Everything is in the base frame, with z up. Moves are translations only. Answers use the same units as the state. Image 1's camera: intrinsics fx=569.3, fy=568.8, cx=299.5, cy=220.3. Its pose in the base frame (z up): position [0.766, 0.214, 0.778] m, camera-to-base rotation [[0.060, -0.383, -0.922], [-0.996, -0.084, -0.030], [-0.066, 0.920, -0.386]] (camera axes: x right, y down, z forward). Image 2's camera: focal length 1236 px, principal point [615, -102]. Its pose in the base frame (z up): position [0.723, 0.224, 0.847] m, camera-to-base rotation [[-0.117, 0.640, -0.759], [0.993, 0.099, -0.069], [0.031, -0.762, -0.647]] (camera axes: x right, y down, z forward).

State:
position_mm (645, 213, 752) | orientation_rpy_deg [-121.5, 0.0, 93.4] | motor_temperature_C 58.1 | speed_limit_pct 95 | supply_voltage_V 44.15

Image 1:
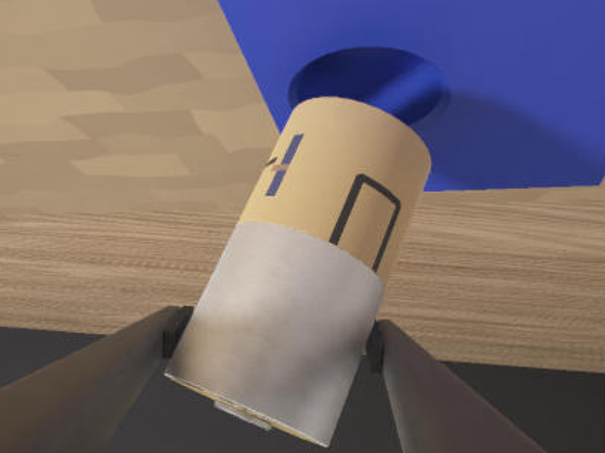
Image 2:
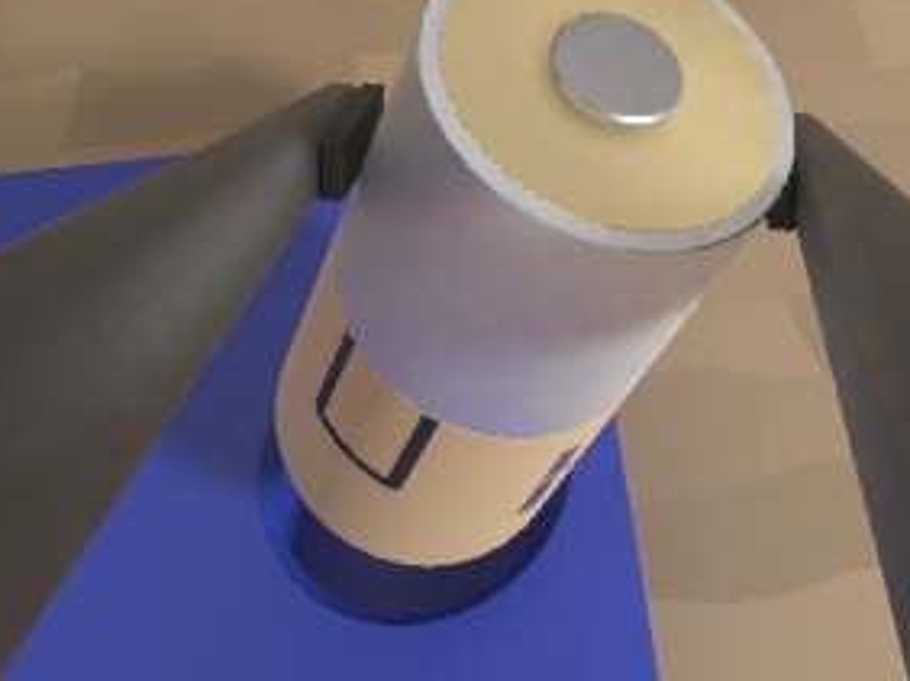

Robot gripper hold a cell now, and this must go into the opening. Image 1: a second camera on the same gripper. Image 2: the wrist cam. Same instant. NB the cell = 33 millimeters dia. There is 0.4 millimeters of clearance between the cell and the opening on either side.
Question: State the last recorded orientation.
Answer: [-121.5, 0.0, 93.4]
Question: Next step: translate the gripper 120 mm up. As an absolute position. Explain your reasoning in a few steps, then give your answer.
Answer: Now at (645, 213, 752)
Move by (0, 0, 120)
x: 645 + 0 = 645
y: 213 + 0 = 213
z: 752 + 120 = 872
=> (645, 213, 872)
